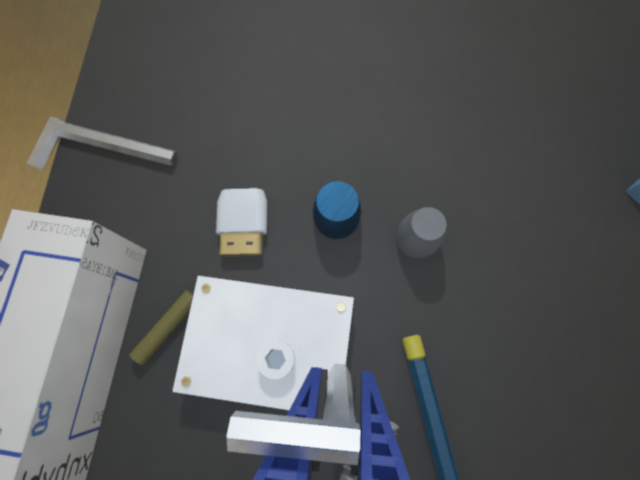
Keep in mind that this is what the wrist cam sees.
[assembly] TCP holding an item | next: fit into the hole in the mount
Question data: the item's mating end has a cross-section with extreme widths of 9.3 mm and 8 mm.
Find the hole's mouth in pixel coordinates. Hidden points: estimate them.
[275, 359]
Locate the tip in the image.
[339, 373]
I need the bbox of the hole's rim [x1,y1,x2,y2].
[264, 348, 285, 369]
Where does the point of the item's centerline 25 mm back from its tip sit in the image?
[339, 388]
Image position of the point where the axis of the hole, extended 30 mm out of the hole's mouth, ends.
[265, 361]
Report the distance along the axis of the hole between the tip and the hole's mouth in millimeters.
Can't tell exactly from nearly end-on: about 0 to 17 mm. A look from the side would help.
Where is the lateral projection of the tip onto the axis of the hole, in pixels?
[272, 359]
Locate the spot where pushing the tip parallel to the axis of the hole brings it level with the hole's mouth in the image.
[338, 371]
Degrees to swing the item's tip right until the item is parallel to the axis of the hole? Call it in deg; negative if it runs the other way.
-1
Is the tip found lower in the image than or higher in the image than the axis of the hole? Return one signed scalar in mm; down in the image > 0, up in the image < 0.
5.4
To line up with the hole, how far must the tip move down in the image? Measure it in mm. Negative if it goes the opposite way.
-5.4
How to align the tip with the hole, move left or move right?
Left
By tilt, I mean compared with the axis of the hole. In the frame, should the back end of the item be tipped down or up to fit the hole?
up
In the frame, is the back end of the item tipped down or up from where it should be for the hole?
down
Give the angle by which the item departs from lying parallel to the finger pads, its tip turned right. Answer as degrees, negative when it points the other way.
-1
